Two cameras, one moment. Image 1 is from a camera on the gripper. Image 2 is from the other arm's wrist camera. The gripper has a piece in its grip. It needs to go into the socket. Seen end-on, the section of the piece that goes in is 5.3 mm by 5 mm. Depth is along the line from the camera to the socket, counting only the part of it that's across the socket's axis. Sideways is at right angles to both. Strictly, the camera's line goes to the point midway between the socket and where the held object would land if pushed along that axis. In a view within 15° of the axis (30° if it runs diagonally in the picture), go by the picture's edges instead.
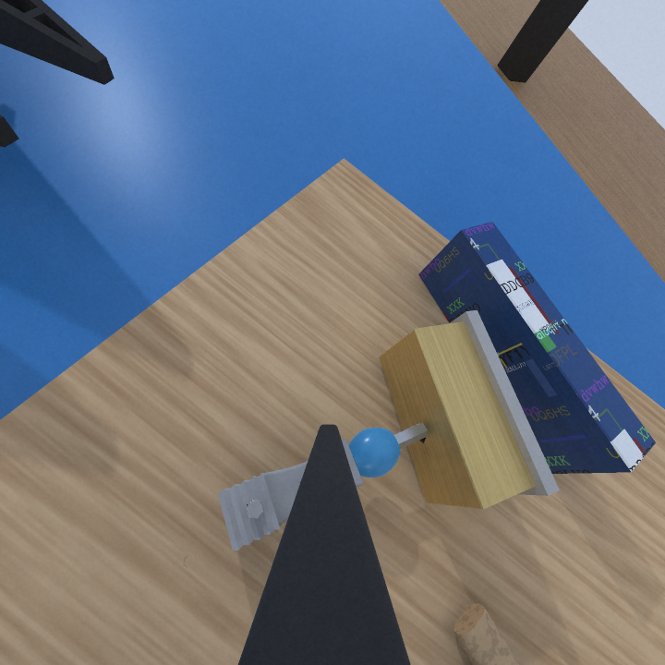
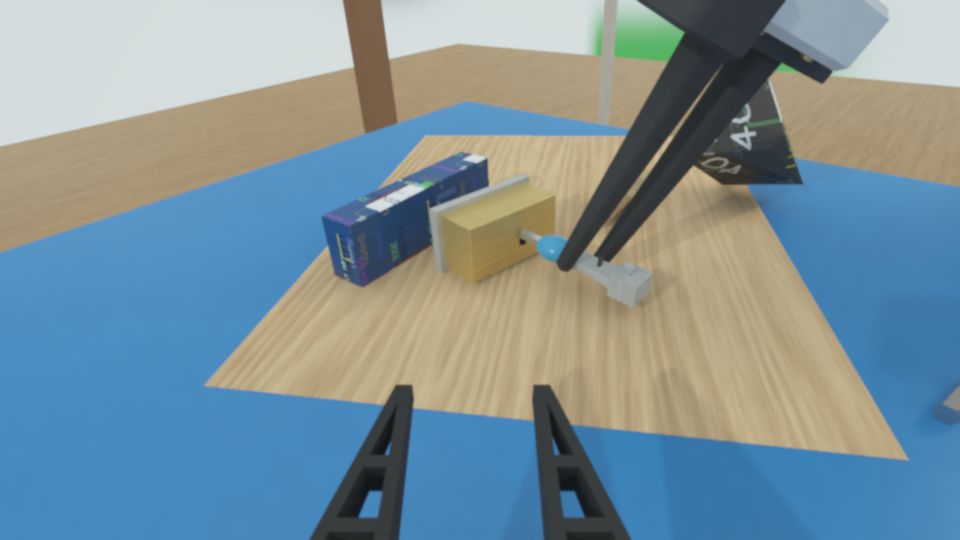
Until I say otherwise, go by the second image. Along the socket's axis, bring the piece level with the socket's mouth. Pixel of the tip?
(521, 232)
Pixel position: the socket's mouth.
(523, 240)
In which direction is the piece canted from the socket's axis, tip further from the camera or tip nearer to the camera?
nearer
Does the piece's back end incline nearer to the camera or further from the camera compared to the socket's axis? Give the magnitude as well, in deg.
further, 9°
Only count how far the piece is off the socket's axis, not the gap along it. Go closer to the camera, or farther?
Farther.
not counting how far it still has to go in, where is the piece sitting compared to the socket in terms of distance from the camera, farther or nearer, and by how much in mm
nearer, 4.1 mm
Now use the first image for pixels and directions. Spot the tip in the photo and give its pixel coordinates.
(423, 428)
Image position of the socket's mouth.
(420, 433)
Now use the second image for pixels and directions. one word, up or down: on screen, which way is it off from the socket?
up
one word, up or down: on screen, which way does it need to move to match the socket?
down
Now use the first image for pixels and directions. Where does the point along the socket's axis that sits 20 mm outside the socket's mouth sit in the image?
(373, 447)
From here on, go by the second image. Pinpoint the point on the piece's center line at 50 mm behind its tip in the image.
(605, 272)
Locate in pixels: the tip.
(522, 233)
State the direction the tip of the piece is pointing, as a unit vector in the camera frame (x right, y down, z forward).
[-0.73, -0.40, 0.55]
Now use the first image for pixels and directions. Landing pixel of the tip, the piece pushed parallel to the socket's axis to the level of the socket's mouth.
(426, 428)
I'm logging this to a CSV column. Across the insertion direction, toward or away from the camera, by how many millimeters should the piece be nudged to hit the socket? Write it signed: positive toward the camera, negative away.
-4.9
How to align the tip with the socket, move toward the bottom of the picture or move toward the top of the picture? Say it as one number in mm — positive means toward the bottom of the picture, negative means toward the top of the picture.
1.3
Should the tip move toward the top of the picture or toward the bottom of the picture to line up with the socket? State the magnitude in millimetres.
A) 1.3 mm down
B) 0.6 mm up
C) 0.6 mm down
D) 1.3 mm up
A
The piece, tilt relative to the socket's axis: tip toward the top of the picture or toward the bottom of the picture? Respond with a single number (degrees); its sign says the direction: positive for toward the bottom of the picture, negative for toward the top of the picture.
-7
